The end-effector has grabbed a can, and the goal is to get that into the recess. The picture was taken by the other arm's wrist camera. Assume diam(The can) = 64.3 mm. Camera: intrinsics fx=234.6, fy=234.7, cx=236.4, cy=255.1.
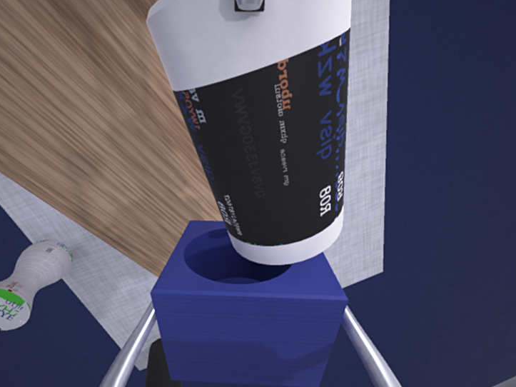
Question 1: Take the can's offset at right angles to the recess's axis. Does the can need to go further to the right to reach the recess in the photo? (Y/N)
N
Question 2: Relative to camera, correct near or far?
Near
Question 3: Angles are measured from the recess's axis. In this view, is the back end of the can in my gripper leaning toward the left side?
Yes
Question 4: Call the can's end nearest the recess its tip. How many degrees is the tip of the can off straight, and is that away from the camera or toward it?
14°, away from the camera
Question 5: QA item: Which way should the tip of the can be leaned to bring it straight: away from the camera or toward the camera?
The tip should be leaned 14° toward the camera.
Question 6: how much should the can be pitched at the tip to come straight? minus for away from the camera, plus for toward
+14°
